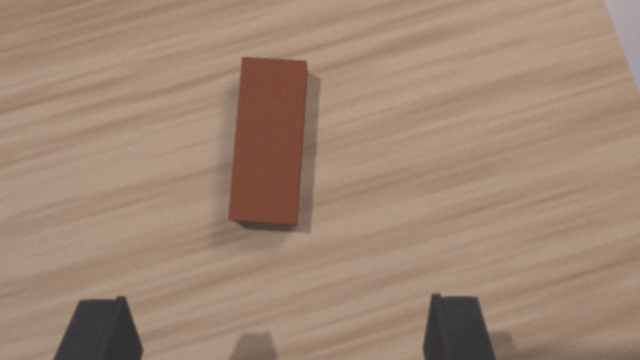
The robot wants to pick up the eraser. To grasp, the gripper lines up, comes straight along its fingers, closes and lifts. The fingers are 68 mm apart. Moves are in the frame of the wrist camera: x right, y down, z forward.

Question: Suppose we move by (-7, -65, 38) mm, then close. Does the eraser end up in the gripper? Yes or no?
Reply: No

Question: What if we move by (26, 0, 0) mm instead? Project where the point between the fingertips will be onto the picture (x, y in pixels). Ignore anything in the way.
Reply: (390, 322)

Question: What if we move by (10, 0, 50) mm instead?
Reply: (324, 282)

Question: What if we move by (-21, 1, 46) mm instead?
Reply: (226, 287)

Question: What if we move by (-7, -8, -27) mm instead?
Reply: (233, 318)
